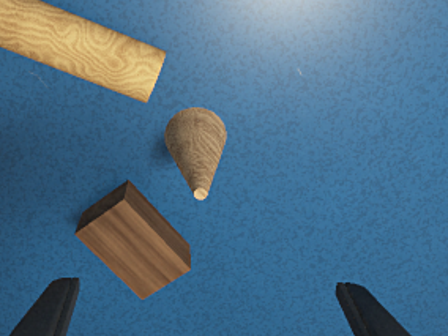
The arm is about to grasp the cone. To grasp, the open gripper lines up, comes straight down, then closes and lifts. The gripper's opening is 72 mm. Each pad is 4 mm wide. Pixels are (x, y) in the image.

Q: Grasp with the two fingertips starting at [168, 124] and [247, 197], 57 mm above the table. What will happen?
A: It slips out as the fingers close.
